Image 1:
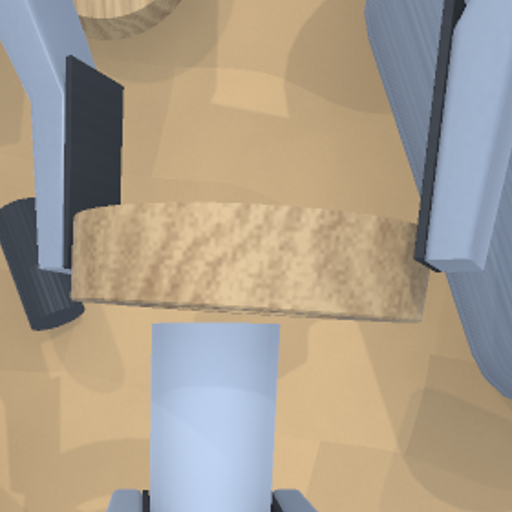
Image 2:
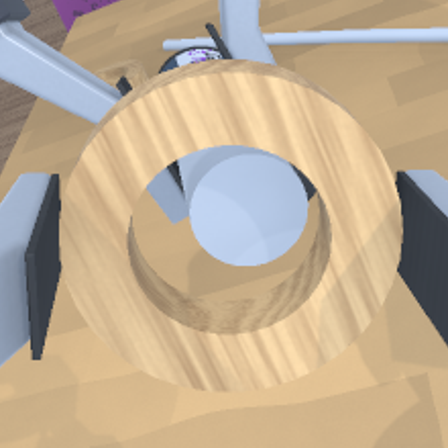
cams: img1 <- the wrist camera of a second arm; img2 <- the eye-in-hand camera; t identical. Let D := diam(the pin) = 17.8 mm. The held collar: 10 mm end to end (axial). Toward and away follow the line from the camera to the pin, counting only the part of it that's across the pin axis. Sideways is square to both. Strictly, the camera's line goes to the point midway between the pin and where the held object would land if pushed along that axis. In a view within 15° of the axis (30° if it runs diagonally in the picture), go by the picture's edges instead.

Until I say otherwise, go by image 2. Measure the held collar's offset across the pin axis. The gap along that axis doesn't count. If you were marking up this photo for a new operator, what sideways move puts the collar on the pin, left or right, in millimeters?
Right, 3.6 mm
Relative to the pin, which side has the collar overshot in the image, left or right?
Left
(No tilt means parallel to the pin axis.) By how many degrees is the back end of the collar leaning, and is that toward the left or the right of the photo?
3°, toward the left.
